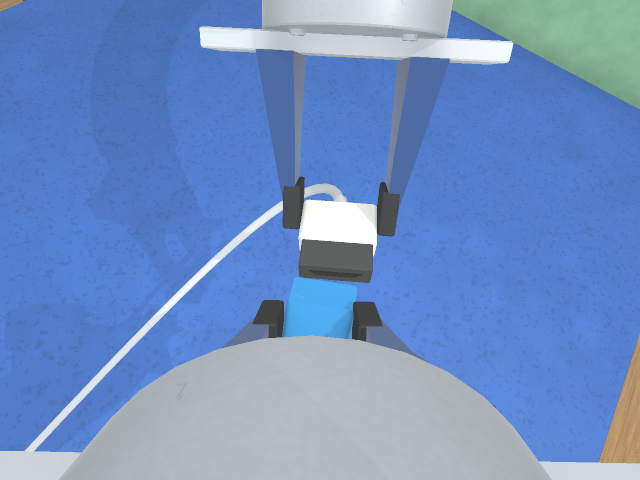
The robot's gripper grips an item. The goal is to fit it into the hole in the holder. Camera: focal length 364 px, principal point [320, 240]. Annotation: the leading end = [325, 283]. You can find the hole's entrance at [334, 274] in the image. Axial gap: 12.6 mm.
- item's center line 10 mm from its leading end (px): [320, 310]
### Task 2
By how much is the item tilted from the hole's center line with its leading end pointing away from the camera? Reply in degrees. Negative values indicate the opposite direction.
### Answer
4
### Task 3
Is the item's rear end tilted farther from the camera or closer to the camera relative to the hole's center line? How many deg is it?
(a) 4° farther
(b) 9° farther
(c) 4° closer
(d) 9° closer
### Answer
c
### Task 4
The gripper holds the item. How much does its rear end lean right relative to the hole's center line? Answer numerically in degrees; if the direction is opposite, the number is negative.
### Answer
-5
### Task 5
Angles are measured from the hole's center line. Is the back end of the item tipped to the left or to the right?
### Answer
left
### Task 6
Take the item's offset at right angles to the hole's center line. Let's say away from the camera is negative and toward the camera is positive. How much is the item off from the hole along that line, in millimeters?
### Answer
+15.0 mm
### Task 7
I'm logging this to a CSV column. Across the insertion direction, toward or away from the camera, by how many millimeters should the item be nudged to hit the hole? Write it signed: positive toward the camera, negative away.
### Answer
-15.0
